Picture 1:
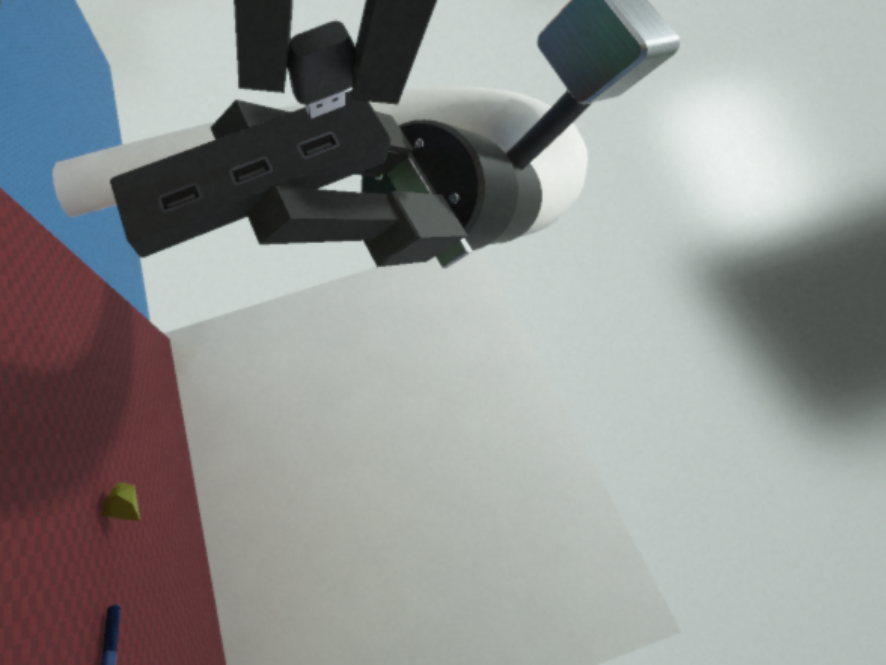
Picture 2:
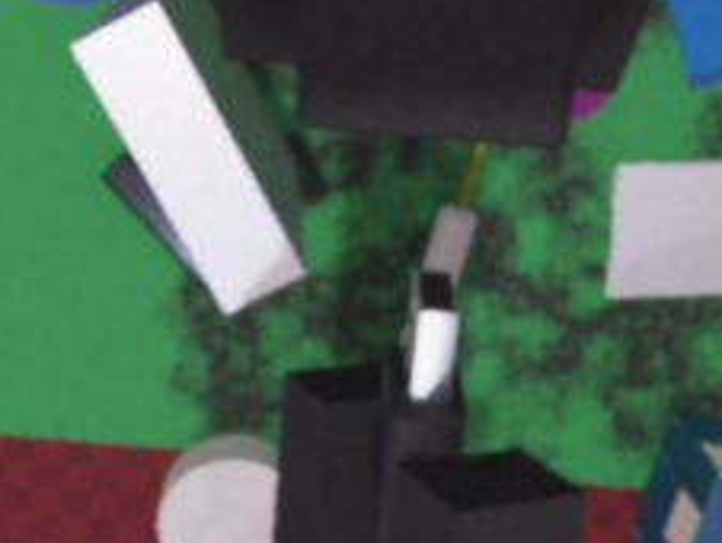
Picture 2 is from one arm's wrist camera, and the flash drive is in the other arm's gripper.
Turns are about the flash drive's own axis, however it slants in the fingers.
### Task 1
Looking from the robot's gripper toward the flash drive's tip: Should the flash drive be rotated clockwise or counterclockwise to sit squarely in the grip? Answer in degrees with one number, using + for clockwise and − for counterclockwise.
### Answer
+26

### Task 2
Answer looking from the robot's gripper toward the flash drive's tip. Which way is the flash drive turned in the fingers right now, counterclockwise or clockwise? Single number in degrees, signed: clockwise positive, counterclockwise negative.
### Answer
-26
